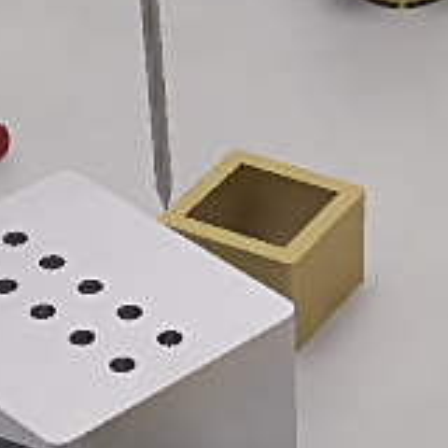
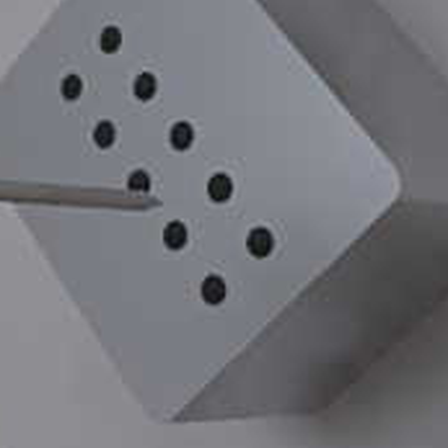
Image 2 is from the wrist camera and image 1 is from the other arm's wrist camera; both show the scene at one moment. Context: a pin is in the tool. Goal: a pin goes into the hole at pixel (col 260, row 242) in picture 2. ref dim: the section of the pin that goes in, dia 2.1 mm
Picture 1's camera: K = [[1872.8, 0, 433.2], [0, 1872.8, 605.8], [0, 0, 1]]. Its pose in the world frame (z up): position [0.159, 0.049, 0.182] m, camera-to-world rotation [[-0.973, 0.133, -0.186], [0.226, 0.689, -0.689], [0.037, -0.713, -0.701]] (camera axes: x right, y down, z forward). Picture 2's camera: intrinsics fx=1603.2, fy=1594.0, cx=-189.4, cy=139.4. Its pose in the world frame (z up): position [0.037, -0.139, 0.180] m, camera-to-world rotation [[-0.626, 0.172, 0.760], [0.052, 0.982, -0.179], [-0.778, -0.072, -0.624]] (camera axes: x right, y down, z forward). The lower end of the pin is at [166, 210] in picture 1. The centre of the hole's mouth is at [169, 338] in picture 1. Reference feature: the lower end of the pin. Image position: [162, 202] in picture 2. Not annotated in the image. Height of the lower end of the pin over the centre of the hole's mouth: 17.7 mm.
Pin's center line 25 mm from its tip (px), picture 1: [151, 30]
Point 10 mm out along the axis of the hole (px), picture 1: [165, 276]
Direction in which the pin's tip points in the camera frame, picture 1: [-0.03, 0.71, 0.70]
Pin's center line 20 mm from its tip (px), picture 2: [27, 192]
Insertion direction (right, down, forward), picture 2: [0.78, 0.07, 0.62]
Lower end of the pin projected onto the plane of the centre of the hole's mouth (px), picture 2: [264, 210]
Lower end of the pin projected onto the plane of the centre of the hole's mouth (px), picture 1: [174, 322]
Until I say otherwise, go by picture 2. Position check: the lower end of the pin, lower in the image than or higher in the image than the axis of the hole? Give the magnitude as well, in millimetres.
Higher, 4 mm
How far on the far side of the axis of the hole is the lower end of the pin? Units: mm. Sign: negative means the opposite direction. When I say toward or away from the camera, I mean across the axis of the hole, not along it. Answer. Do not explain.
0
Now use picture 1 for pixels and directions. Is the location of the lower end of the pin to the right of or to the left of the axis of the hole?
Right
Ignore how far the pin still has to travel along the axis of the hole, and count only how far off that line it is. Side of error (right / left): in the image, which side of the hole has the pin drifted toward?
Right
